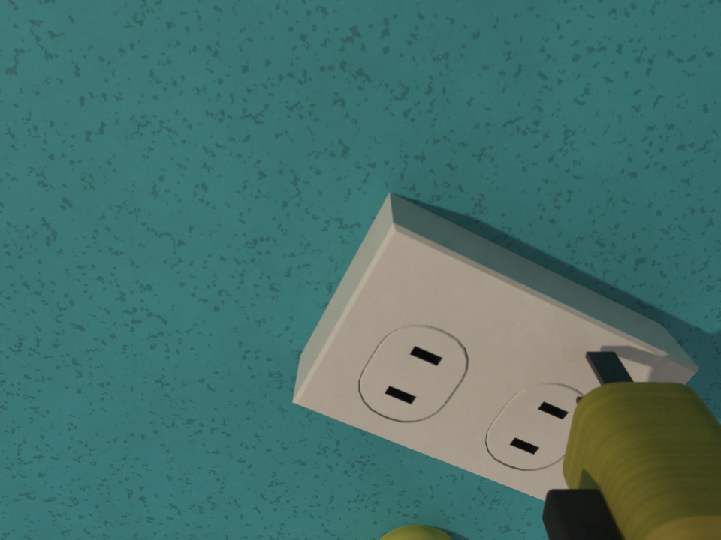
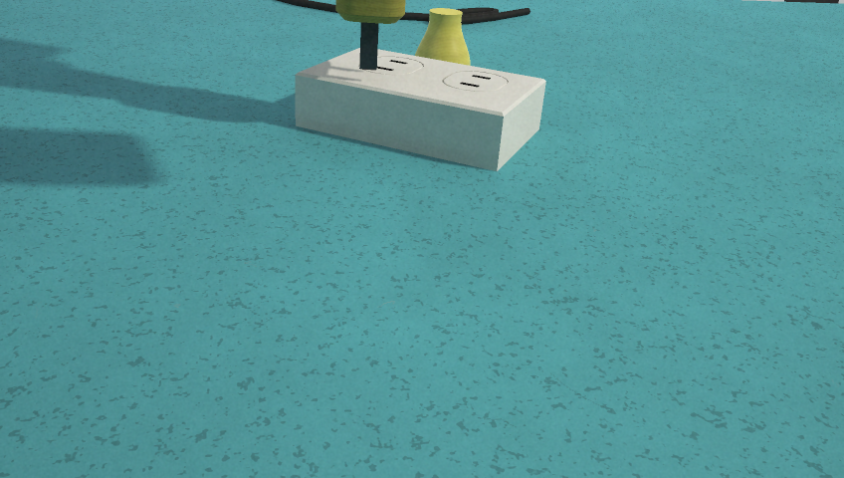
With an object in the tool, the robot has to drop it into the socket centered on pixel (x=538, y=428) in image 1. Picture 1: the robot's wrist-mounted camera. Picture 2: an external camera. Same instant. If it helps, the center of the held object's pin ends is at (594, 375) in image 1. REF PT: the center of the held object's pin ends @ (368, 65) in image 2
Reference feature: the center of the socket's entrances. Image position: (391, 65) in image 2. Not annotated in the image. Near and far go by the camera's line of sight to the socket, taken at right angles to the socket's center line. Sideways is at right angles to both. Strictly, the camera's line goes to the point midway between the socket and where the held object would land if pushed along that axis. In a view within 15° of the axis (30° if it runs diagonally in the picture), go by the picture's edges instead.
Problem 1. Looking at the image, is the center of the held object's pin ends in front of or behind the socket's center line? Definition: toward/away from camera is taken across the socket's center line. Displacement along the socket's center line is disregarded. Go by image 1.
In front

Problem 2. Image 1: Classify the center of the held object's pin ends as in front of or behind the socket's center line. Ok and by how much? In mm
12.9 mm in front

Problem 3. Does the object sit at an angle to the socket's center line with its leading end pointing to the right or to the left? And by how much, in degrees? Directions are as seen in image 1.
1 deg right

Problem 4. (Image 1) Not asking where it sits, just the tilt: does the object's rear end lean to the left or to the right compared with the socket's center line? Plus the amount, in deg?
1 deg left

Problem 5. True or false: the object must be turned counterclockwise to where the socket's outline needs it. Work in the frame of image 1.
False

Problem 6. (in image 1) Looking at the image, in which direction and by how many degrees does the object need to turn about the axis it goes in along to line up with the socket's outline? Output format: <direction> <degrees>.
clockwise 27

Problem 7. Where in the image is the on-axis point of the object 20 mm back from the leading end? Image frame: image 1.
(628, 438)

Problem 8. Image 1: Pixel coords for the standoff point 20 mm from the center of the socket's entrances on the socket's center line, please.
(562, 490)

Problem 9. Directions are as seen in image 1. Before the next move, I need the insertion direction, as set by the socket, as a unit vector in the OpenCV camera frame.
[0.00, -0.44, 0.90]

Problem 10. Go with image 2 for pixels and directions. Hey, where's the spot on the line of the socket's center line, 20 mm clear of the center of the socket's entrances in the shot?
(394, 13)

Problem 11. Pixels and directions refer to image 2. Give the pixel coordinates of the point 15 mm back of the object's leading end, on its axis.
(370, 24)

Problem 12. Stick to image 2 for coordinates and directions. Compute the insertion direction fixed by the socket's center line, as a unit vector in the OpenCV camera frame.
[-0.07, 0.88, 0.46]

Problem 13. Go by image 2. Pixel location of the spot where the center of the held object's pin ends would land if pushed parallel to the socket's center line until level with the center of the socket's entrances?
(368, 77)

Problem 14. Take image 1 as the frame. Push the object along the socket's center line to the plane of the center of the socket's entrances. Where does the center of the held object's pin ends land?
(587, 364)

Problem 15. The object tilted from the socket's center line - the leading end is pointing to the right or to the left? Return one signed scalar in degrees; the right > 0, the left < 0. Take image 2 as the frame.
0

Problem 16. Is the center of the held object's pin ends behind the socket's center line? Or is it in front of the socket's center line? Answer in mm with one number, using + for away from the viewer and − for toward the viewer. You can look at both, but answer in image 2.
-19.4
